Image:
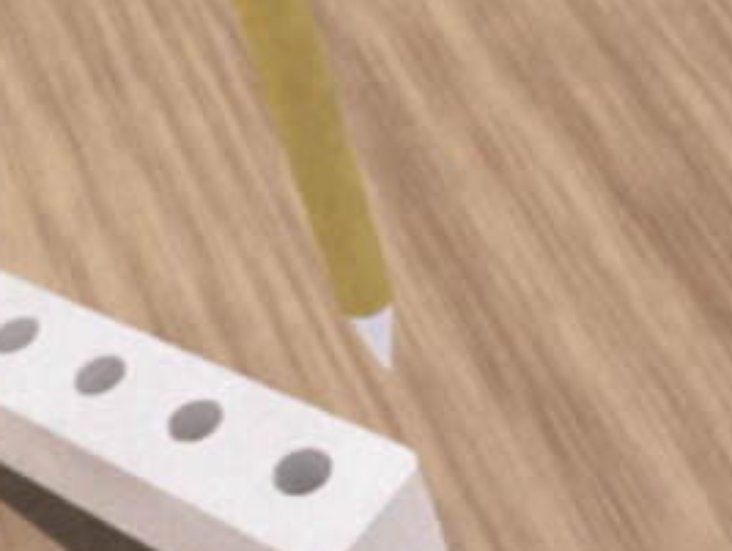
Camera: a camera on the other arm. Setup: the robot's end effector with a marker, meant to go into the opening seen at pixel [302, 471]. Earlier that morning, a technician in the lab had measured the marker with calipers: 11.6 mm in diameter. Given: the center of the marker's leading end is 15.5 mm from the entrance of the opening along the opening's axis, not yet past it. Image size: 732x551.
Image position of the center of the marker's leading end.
[387, 368]
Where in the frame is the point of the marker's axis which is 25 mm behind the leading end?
[362, 289]
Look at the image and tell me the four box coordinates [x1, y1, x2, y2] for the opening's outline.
[272, 447, 333, 496]
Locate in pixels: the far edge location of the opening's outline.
[295, 450]
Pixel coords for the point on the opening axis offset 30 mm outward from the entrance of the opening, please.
[261, 377]
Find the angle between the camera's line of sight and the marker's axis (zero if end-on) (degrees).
40
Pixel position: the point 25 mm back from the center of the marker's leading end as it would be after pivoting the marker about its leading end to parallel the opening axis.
[358, 281]
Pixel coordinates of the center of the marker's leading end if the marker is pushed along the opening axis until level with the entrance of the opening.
[404, 416]
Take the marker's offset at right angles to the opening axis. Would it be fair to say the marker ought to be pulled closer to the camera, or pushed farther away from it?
pulled
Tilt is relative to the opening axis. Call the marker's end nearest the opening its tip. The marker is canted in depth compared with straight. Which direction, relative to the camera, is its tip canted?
Away from the camera
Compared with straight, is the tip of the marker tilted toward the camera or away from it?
The tip is tilted 6° away from the camera.
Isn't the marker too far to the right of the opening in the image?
Yes
